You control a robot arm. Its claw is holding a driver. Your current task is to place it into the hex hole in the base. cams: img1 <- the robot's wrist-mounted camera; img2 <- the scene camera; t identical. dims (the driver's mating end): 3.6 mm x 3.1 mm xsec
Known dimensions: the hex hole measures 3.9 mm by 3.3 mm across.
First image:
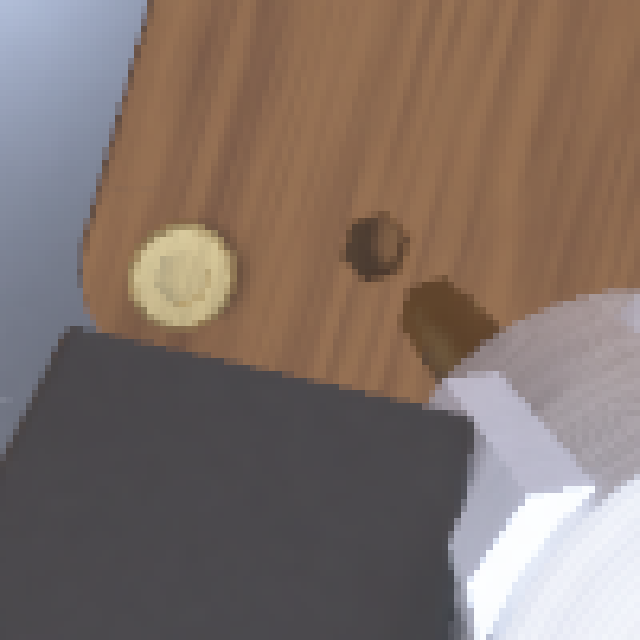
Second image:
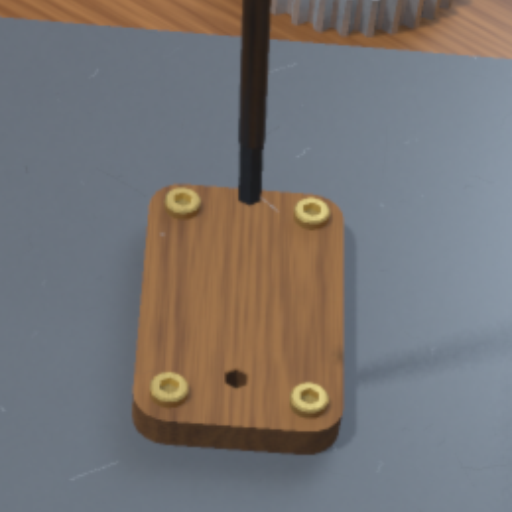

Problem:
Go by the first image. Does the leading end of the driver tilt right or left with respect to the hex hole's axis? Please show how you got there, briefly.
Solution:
Leading end at (434, 312)
50 mm back along its center line: (525, 420)
If it were straight, that would be at (592, 459)
The difference has a component of 67.2 px left
At about 27.06 px/mm, that's 67.2 / 27.06 = 2.5 mm
Its back end leans asin(2.5 / 50) = 3° that way, so its leading end points right
Answer: right
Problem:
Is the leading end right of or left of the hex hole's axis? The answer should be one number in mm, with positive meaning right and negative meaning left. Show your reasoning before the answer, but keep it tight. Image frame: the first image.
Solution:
Leading end at (434, 312), hex hole at (376, 248)
Gap along the axis ≈ 36.9 mm
Pushed straight in, it lands at (359, 242)
Its miss has a component of 17.5 px left
Scale that way ≈ 17.74 px/mm
Offset = 17.5 / 17.74 = 1.0 mm
Answer: -1.0
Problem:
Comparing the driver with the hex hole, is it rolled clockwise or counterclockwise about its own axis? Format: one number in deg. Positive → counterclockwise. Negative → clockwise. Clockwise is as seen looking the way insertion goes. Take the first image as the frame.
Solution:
+2
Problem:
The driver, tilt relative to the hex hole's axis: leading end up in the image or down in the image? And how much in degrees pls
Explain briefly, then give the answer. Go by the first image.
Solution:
Leading end at (434, 312)
50 mm back along its center line: (525, 420)
If it were straight, that would be at (592, 459)
The difference has a component of 40.5 px up in the image
At about 27.71 px/mm, that's 40.5 / 27.71 = 1.5 mm
Its back end leans asin(1.5 / 50) = 2° that way, so its leading end points down in the image
Answer: down, 2 deg
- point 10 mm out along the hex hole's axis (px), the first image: (395, 265)
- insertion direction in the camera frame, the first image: [-0.19, 0.08, 0.98]
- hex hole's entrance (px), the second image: (236, 378)
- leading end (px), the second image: (249, 197)
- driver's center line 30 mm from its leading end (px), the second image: (256, 10)
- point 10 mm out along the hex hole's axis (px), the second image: (241, 333)
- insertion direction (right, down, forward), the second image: [-0.07, 0.54, 0.84]
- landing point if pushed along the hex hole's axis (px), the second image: (229, 377)
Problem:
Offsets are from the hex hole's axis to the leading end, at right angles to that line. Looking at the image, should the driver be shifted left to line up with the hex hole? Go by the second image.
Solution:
No
